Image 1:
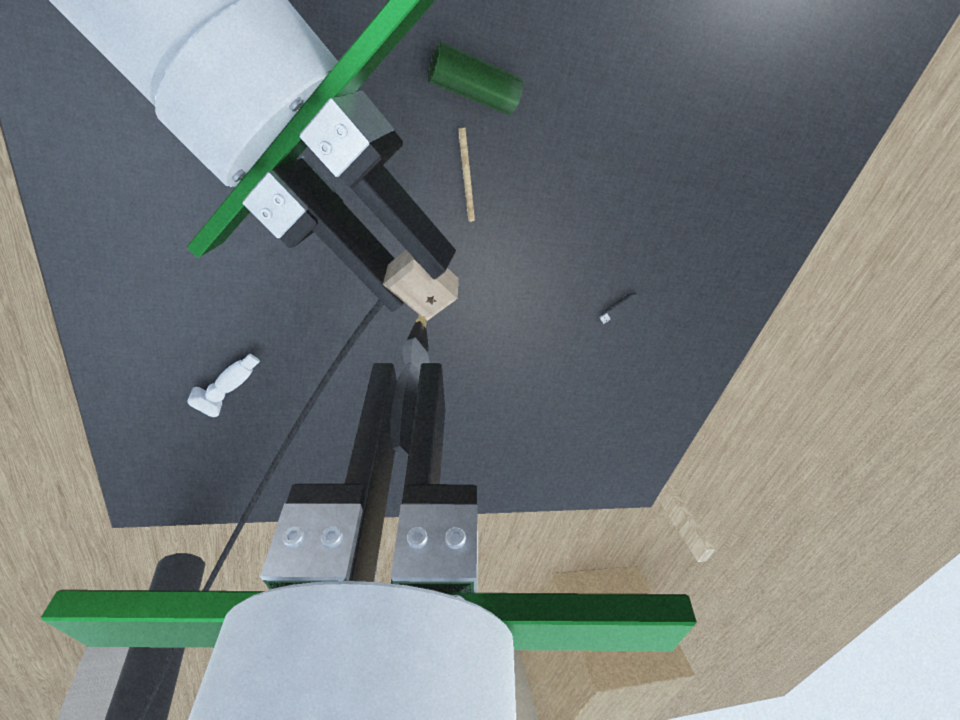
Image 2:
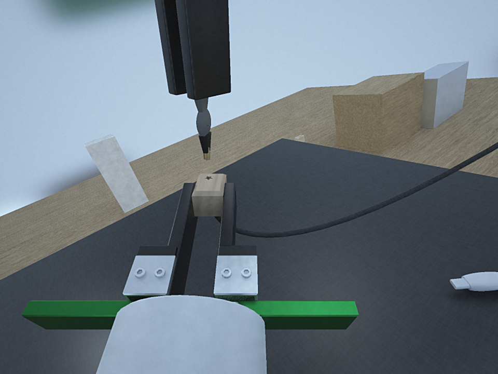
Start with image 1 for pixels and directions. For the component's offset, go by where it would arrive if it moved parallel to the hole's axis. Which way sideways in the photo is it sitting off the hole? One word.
left

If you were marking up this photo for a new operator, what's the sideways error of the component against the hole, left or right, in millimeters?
Left, 2 mm

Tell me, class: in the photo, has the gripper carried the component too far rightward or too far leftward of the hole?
It has carried it too far leftward.

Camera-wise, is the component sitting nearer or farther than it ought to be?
nearer

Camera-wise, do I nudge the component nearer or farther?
farther

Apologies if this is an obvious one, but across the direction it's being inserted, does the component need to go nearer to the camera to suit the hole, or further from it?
further
